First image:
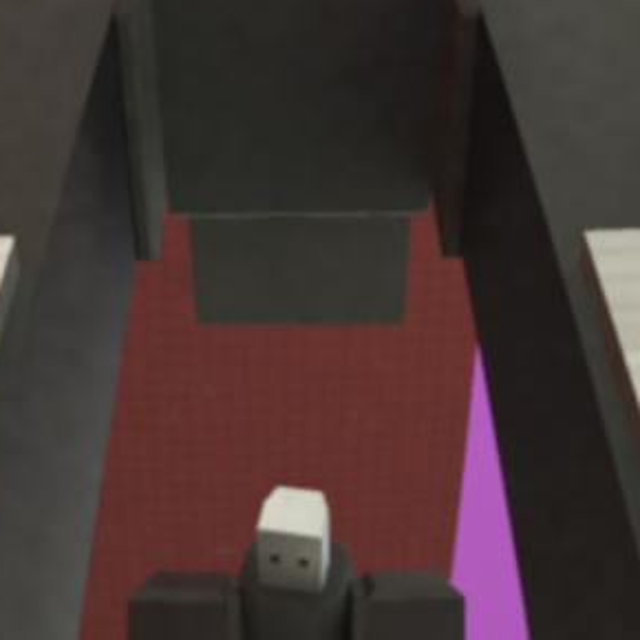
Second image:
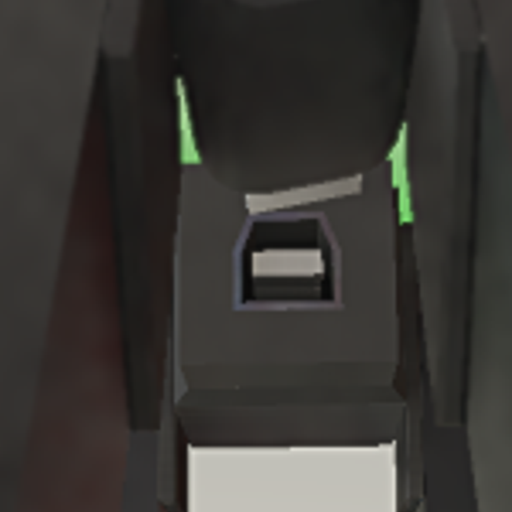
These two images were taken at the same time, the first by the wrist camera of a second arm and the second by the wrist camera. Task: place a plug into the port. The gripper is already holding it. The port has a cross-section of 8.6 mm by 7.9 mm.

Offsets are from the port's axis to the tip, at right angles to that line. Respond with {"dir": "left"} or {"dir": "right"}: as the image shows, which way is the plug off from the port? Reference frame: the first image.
{"dir": "left"}

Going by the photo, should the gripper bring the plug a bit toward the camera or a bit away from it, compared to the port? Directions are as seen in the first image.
A bit away from the camera, 1.7 mm.

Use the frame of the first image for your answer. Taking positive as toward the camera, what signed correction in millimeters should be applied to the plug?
-1.7 mm
